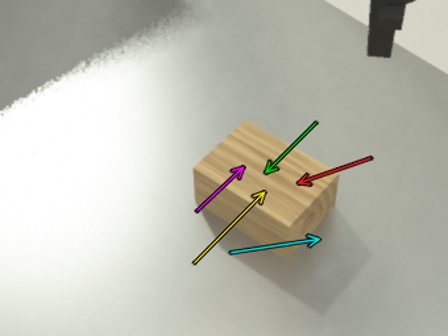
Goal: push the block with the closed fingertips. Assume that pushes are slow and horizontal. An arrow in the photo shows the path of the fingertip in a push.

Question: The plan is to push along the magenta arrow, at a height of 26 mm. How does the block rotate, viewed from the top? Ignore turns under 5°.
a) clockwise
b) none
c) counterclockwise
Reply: a
